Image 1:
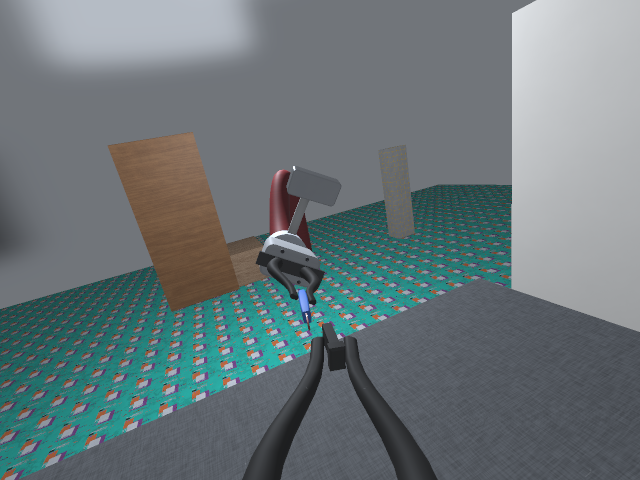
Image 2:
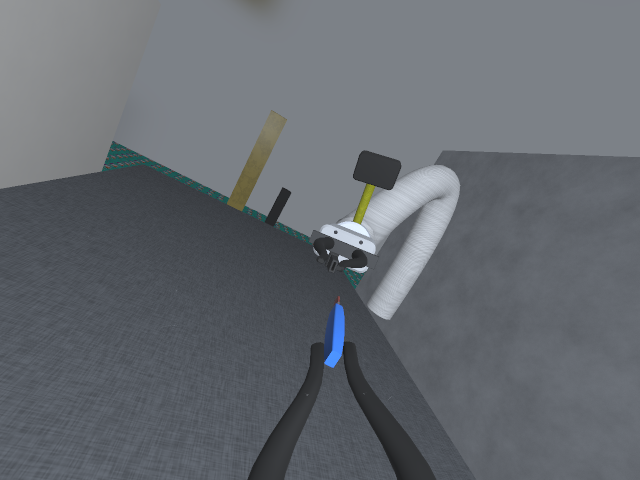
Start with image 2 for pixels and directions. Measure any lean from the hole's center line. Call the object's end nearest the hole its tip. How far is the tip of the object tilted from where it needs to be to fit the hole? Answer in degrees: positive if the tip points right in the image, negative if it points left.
+8°
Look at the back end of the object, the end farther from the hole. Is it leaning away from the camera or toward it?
Away
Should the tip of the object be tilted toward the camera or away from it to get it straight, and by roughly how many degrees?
Away from the camera, 4°
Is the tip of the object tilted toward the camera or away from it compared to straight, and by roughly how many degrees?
Toward the camera, 4°
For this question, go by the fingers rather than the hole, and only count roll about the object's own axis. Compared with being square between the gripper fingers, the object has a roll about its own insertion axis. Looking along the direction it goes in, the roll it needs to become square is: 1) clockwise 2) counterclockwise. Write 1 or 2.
2
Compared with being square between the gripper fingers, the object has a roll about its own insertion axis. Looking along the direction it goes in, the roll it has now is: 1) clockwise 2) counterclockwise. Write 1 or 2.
1
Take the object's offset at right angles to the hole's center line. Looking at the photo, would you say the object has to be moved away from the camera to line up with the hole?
No
